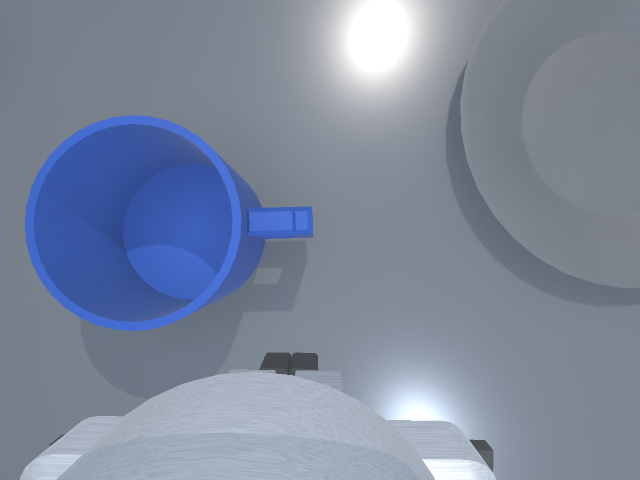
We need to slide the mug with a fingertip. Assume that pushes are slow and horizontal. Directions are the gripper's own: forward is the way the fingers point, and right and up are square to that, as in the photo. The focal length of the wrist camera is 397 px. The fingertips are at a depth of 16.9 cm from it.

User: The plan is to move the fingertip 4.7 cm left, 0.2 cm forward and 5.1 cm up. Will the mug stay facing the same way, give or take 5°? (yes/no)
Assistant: yes
